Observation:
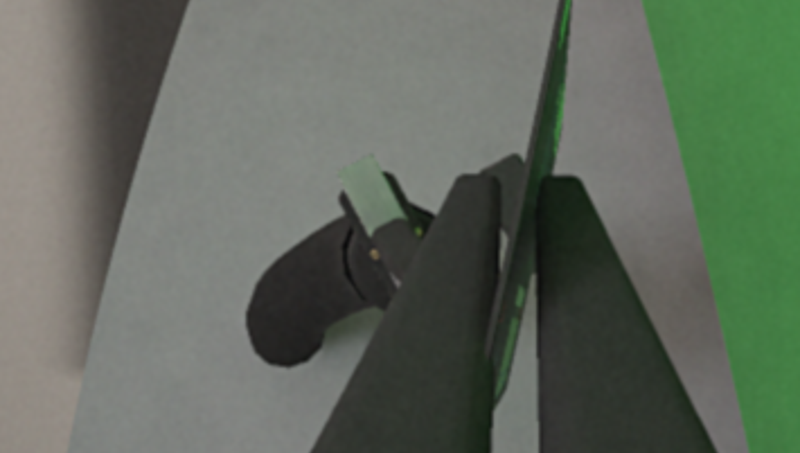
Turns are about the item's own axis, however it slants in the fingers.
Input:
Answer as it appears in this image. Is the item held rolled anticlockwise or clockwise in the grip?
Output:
clockwise

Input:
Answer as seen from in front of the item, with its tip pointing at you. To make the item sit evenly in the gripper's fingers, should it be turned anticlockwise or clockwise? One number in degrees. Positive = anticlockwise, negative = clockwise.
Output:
-11.2

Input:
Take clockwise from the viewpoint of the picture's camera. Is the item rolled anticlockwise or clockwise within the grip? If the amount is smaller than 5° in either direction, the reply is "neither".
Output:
clockwise
